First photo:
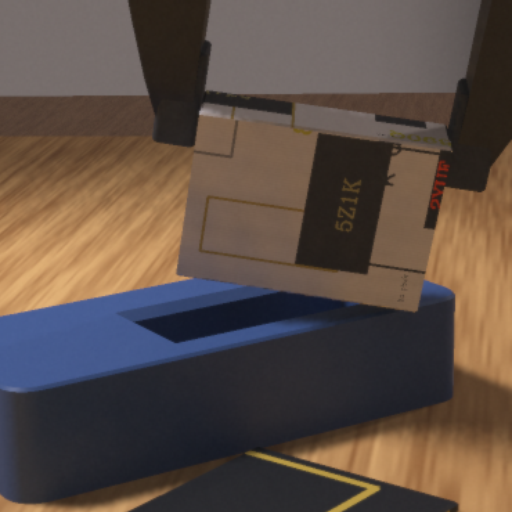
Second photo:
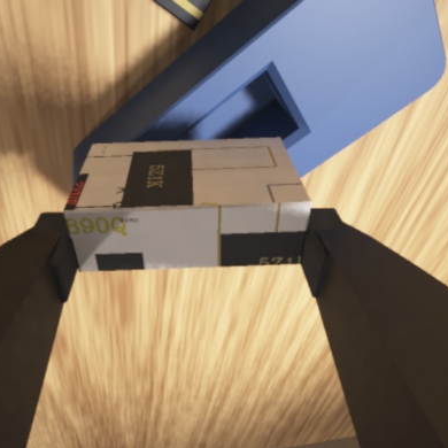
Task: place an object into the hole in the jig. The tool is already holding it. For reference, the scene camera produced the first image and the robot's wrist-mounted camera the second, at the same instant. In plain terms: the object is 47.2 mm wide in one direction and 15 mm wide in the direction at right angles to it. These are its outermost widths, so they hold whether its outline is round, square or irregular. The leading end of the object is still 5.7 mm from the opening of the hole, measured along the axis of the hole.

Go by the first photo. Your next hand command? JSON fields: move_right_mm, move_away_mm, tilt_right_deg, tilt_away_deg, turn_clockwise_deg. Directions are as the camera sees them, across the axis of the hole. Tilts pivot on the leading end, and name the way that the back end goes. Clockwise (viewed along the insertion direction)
{"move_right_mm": -6.2, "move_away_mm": 3.3, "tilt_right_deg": -10, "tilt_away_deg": 7, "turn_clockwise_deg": -35}
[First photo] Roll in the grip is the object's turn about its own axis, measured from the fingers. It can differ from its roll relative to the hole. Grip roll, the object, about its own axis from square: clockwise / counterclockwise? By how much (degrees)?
Counterclockwise, 1°
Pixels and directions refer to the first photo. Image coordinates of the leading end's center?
(296, 279)
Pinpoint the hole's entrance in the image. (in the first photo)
(265, 302)
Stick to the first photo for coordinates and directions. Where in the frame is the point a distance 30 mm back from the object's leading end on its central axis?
(321, 137)
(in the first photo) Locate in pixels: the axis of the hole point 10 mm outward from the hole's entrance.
(264, 254)
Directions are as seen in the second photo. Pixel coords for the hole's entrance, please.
(206, 164)
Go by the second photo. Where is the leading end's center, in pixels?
(187, 167)
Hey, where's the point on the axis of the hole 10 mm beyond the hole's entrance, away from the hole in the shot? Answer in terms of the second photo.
(214, 184)
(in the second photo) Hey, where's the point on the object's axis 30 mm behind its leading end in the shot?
(188, 229)
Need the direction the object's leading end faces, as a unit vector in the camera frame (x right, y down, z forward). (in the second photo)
[-0.02, -0.63, 0.78]
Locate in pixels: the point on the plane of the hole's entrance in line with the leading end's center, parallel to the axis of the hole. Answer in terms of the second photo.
(183, 157)
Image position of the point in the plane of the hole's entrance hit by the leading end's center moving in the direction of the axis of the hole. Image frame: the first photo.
(296, 306)
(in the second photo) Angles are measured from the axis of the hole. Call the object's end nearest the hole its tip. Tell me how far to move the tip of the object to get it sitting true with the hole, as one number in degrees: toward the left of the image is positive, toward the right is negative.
7°
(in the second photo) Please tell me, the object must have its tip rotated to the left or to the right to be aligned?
To the left.
